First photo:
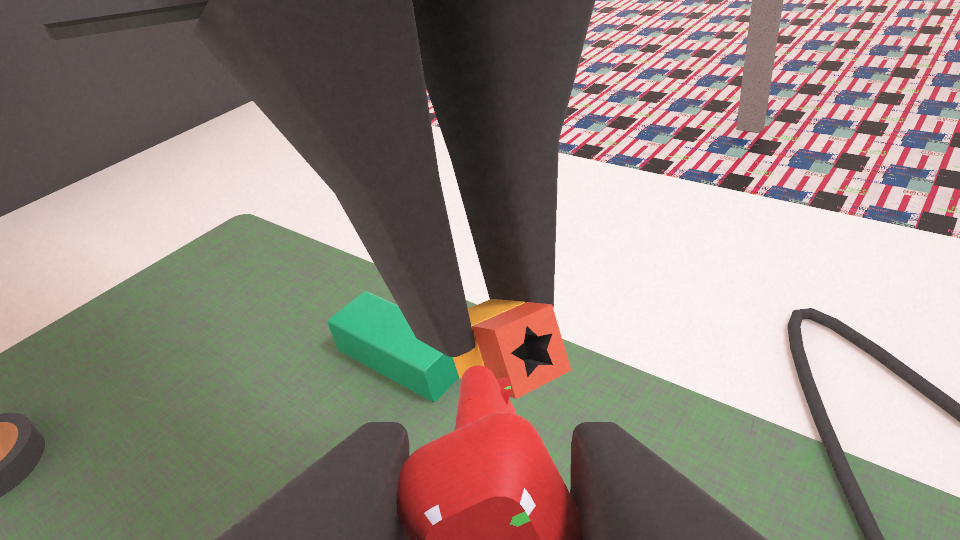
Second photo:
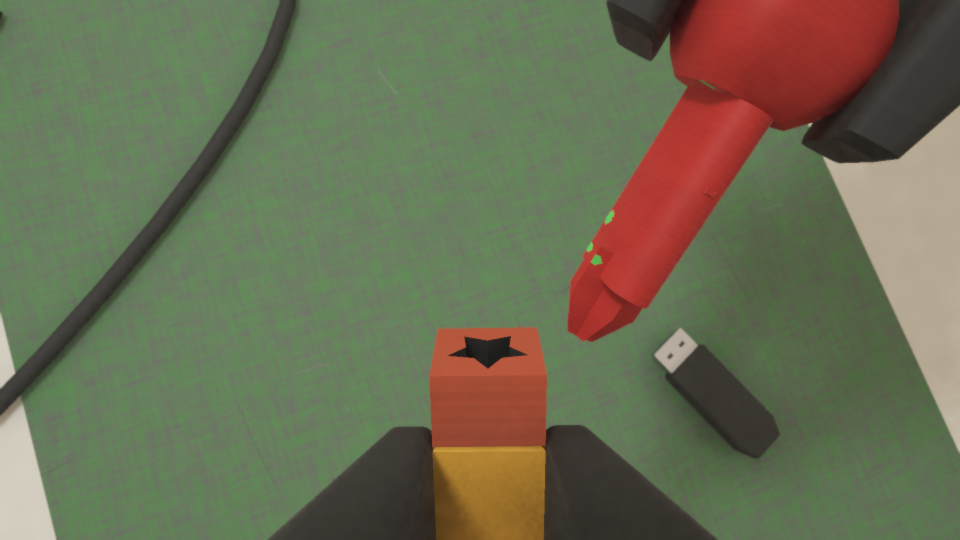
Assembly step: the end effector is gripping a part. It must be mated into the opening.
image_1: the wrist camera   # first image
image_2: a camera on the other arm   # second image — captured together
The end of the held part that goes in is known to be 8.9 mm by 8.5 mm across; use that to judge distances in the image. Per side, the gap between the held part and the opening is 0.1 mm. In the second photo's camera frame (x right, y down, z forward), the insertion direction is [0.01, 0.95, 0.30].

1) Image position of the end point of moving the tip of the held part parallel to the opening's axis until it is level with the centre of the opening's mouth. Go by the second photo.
x=578, y=342

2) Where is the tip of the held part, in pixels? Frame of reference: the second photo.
x=578, y=334

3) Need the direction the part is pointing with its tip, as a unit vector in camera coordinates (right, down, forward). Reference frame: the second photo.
[-0.48, 0.84, 0.26]

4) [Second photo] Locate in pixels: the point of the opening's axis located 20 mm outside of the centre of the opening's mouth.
x=485, y=180

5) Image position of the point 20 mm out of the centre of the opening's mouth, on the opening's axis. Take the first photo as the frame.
x=604, y=366

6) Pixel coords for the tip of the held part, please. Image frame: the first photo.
x=489, y=386

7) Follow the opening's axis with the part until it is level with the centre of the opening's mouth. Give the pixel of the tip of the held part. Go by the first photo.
x=486, y=385

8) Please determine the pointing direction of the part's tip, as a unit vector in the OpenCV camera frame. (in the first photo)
[0.01, -0.17, 0.99]

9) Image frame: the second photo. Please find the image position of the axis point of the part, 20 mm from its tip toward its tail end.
x=672, y=188

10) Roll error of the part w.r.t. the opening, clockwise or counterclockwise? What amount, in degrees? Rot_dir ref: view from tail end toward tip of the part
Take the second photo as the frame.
10.2° counterclockwise

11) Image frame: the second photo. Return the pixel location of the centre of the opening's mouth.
x=487, y=349

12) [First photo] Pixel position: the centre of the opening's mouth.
x=534, y=350

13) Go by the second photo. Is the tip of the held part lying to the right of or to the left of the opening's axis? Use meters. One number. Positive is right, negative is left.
0.011

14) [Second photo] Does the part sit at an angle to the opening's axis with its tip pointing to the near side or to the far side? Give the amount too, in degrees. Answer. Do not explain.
2.8° to the near side

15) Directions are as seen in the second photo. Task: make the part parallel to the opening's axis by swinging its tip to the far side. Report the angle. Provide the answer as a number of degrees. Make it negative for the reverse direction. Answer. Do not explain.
2.8

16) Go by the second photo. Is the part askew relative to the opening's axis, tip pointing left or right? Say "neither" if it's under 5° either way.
left

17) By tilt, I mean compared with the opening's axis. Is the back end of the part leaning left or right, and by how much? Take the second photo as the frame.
Right, 29.4°

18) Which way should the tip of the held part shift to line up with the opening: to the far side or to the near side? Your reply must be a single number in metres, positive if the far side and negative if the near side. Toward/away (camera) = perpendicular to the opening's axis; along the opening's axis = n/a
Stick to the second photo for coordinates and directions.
-0.003
